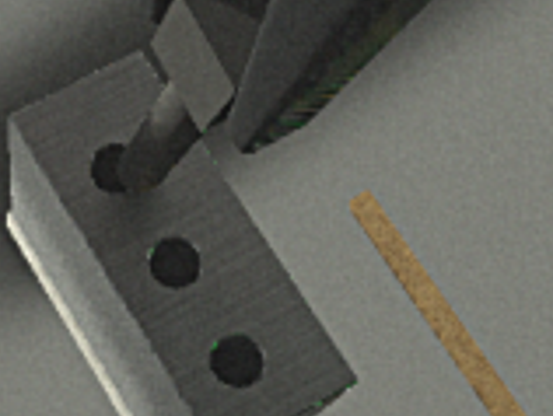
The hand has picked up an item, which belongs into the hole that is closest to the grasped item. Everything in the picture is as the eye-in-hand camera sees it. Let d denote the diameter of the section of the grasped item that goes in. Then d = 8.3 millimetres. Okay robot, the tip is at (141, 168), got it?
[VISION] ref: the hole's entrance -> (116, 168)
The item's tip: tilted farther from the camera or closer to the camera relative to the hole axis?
farther

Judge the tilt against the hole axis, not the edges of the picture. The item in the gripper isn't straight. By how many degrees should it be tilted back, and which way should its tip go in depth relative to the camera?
8.0°, tip toward the camera

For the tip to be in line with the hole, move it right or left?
left

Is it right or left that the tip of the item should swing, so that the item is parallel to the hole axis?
right

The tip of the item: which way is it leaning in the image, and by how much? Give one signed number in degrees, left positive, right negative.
7.0°
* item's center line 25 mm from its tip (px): (172, 127)
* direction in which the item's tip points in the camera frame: [-0.09, 0.12, 0.99]
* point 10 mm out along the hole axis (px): (120, 143)
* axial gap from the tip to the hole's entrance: 1.7 mm
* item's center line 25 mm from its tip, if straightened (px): (157, 101)
